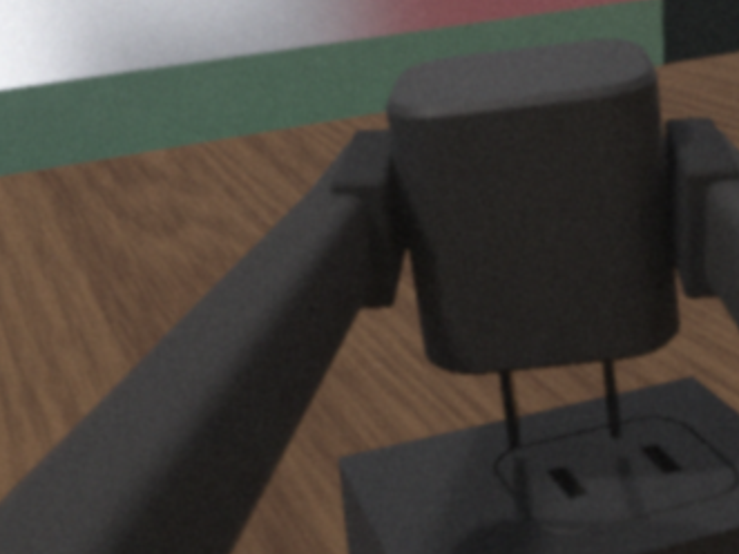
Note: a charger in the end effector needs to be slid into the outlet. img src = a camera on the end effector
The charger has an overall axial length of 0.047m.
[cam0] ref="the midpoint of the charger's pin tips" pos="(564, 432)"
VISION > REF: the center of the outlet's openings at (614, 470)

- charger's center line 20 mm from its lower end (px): (546, 287)
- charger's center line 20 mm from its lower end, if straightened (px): (557, 285)

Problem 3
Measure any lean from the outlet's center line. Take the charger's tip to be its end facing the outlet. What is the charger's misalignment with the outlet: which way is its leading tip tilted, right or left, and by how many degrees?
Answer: Right, 4 degrees

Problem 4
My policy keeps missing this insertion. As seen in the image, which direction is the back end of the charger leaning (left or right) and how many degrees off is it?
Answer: Left, 4 degrees

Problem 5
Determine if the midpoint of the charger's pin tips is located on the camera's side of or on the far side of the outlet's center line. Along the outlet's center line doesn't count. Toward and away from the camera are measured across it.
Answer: far side

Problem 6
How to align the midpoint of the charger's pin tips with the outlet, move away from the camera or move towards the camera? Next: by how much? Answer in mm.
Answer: 5.0 mm towards

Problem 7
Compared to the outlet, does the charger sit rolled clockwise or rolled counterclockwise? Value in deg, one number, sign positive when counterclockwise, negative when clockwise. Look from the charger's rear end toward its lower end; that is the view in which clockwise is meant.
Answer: -21

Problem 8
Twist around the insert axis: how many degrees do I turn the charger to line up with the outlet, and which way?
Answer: 21°, counterclockwise
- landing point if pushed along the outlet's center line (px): (565, 451)
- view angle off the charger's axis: 60°
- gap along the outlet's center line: 2.7 mm

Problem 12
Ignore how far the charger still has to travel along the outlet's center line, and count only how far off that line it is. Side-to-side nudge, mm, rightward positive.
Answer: 6.0 mm

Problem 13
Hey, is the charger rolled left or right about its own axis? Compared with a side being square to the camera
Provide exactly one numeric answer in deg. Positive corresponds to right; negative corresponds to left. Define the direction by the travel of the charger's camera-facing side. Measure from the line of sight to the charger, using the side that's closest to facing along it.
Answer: -2
